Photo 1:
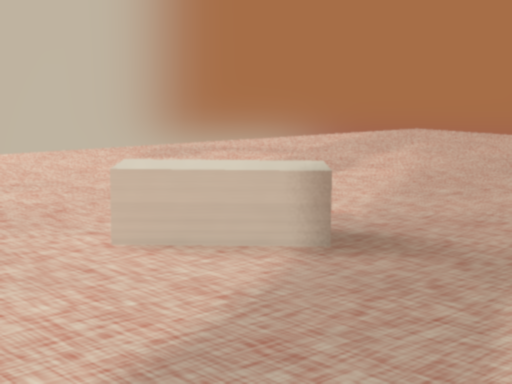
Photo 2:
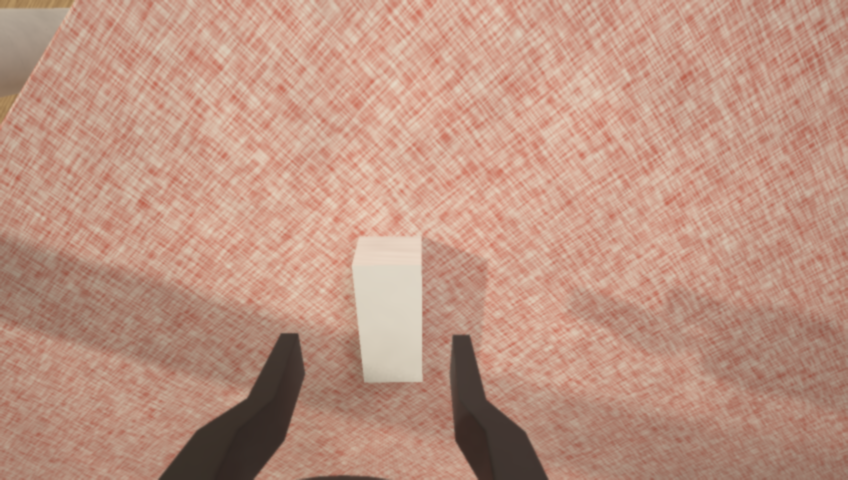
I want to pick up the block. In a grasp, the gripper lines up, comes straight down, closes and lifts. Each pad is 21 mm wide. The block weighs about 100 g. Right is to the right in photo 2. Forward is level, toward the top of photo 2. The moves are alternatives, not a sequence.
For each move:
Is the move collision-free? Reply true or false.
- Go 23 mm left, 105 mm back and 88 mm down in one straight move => false
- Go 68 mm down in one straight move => true
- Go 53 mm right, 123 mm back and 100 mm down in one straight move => false
